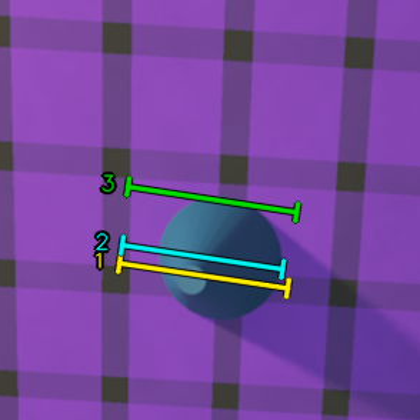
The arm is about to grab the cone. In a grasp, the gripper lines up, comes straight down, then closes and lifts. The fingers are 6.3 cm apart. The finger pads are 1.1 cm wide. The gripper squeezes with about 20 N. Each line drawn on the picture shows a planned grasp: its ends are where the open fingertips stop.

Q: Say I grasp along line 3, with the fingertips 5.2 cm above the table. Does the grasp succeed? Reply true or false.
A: false
